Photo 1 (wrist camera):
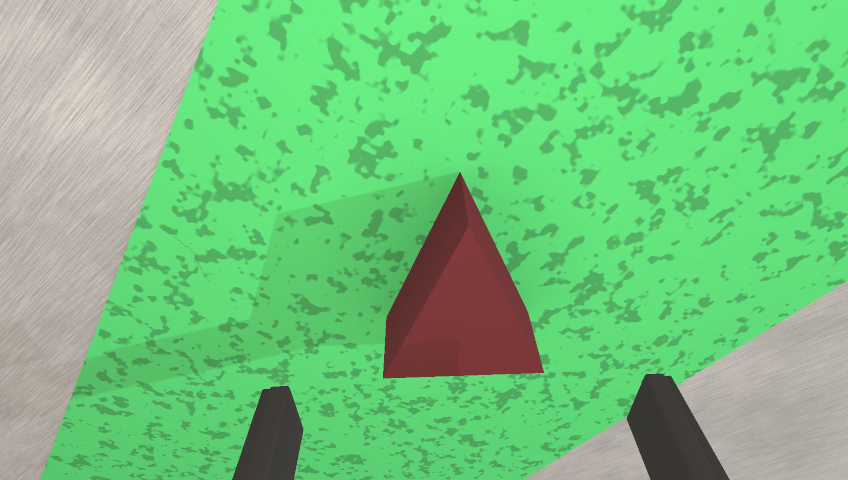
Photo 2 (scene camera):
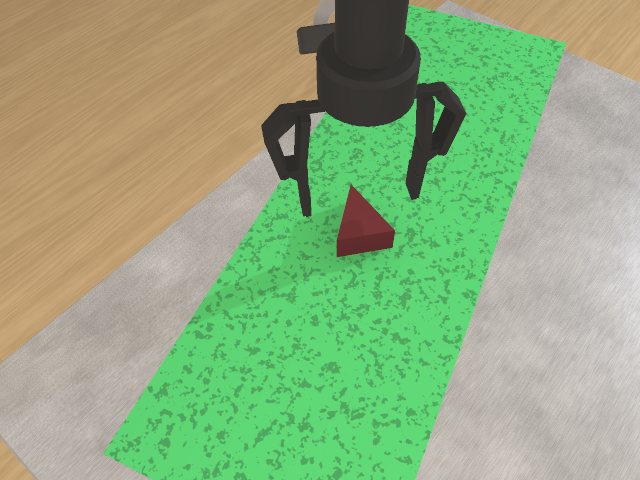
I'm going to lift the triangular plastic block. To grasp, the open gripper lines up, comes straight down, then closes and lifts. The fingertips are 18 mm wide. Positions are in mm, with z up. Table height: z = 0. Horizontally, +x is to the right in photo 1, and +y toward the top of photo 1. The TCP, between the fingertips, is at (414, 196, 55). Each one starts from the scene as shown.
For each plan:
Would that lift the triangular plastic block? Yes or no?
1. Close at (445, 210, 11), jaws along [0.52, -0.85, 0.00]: No
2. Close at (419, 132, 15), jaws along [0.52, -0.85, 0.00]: No
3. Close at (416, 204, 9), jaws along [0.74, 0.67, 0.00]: Yes
